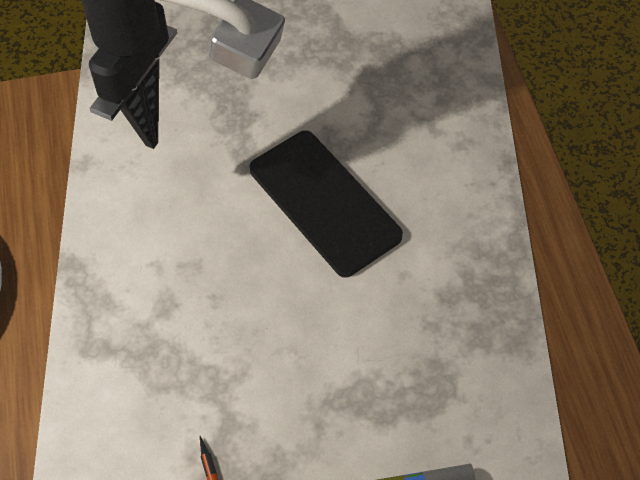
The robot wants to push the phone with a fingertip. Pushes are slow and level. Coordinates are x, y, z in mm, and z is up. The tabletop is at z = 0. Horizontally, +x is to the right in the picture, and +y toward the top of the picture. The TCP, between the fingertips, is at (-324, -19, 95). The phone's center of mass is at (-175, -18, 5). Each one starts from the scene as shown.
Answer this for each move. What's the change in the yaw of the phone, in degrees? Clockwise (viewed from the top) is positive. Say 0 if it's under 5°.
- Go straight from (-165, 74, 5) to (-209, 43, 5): -15
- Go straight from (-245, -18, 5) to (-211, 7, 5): 16
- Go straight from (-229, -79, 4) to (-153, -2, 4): -25
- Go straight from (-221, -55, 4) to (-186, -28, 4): 0
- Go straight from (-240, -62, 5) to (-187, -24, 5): 0
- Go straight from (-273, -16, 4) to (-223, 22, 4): 15
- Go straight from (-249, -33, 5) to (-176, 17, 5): 36
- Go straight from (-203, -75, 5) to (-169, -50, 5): -16
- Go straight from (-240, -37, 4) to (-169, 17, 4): 39
